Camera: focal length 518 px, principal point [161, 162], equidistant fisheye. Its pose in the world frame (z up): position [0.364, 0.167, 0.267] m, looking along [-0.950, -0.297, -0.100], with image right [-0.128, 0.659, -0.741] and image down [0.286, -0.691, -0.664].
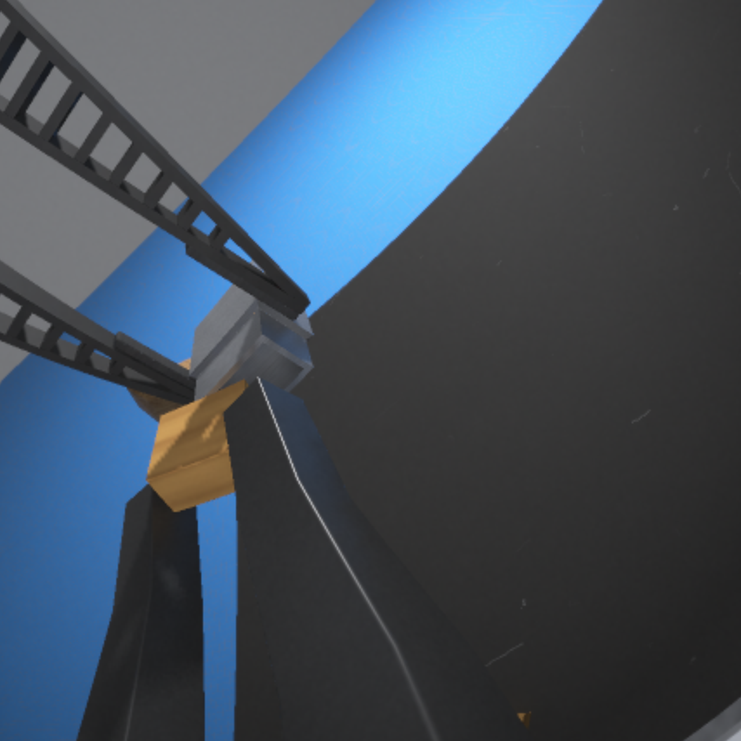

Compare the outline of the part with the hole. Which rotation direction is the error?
Clockwise
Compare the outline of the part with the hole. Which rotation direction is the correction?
Counterclockwise
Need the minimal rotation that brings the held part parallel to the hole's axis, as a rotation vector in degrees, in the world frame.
[0, 1, 0]
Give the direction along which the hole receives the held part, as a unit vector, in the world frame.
[-0.99, -0.10, -0.08]
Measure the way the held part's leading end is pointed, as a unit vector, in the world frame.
[-0.99, -0.10, -0.09]
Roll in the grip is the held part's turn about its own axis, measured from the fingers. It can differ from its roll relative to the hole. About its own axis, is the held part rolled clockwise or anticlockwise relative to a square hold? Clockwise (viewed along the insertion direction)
clockwise
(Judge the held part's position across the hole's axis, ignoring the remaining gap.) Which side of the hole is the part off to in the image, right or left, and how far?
Left, 8.2 mm
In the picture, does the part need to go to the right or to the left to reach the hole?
It needs to go to the right.
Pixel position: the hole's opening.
[252, 389]
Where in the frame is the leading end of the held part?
[213, 414]
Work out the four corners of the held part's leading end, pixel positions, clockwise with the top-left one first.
[160, 415], [244, 378], [266, 411], [184, 446]
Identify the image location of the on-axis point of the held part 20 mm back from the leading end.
[208, 479]
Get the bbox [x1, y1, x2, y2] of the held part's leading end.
[160, 378, 266, 446]
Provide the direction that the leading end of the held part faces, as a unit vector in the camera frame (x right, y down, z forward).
[0.13, -0.15, 0.98]
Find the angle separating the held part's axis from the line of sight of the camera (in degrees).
36.6°
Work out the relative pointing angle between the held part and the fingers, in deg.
9.1°
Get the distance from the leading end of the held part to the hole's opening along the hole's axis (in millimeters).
8.6 mm
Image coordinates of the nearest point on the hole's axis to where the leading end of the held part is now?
[253, 412]
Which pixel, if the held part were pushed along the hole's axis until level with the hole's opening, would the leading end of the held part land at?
[214, 391]
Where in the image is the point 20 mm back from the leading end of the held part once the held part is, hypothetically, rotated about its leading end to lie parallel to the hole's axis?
[209, 480]
